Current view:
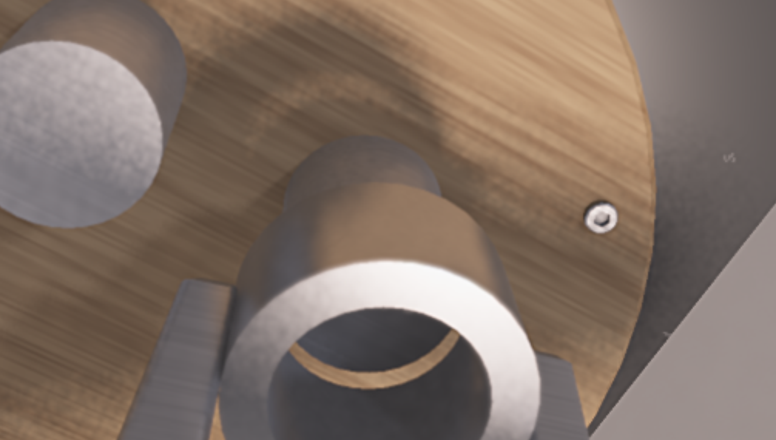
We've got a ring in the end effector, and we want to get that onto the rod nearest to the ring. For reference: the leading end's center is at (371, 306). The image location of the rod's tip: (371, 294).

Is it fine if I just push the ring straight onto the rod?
Yes. It's lined up and straight, so guide it straight on.

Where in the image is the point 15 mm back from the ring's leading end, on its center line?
(379, 393)

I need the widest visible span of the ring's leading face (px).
275 px

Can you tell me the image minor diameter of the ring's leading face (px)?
238 px

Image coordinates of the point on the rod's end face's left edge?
(278, 303)

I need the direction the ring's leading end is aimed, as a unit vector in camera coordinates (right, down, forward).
[-0.06, -0.34, 0.94]

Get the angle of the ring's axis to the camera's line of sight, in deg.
32 degrees

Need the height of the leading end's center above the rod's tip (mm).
2 mm

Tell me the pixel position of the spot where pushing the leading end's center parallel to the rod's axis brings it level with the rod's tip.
(370, 296)

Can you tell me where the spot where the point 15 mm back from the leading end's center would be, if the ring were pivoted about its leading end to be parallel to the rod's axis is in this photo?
(379, 393)
